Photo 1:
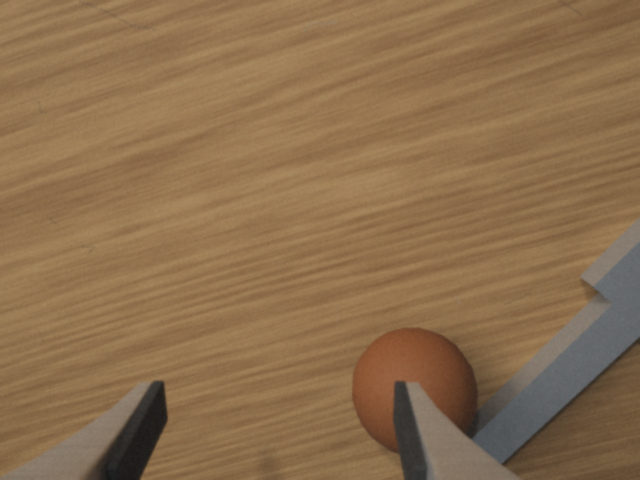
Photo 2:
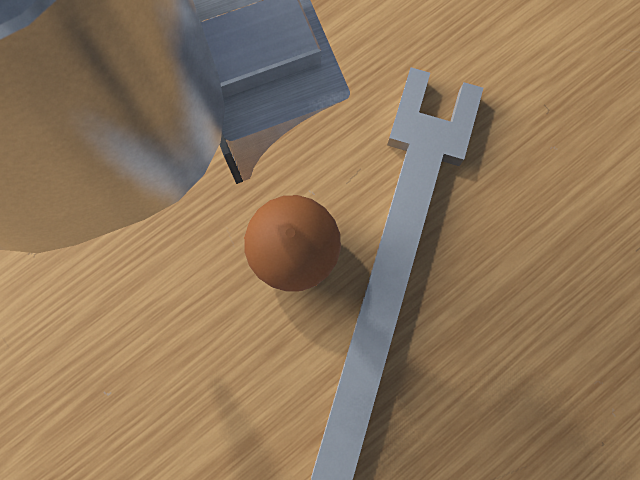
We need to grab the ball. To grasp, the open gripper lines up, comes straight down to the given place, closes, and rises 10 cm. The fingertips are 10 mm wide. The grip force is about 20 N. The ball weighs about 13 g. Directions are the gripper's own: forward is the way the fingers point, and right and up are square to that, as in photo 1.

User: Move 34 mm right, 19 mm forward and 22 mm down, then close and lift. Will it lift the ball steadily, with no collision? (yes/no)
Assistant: no
